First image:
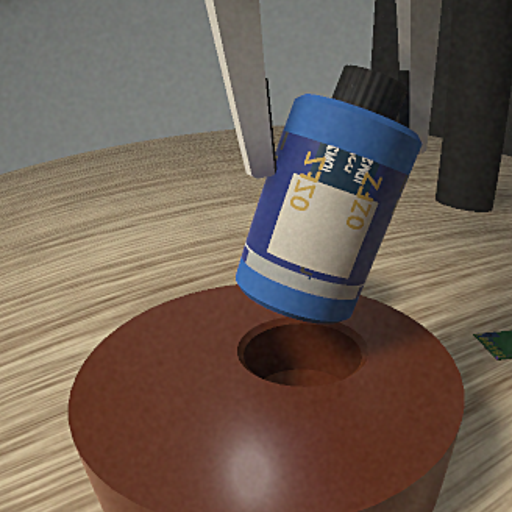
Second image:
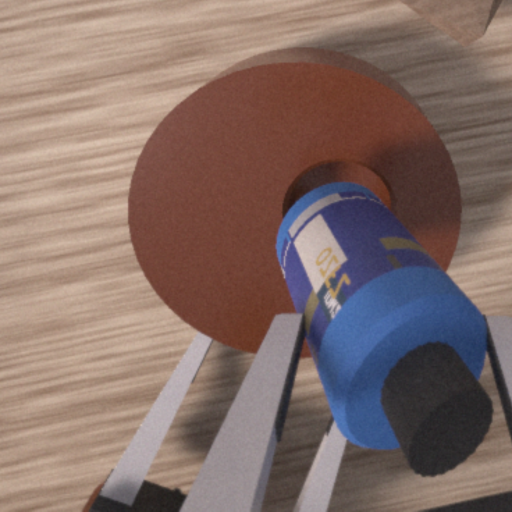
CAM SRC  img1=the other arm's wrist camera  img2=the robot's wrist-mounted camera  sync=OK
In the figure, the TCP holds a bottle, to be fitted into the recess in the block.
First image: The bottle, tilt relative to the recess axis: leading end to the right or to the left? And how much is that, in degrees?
Left, 18°

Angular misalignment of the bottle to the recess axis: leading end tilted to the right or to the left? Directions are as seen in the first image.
Left

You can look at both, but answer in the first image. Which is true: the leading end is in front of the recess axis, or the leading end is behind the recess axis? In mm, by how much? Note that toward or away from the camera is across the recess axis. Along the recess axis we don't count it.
Behind, 1.2 mm

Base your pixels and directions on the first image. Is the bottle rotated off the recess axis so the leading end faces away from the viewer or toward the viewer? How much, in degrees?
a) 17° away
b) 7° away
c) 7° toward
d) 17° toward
c

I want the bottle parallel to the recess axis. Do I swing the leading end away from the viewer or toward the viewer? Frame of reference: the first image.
Away
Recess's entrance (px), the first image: (302, 347)
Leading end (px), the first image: (292, 298)
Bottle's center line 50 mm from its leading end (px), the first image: (349, 145)
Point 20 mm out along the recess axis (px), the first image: (303, 292)
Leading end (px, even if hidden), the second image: (332, 231)
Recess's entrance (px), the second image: (340, 211)
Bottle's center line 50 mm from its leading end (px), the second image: (399, 344)
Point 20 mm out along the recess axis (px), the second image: (340, 242)
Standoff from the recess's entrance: 17.3 mm
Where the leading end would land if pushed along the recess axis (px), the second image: (332, 206)
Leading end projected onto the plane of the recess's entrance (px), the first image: (292, 345)

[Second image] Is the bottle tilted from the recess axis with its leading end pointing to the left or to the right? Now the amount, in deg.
Left, 19°
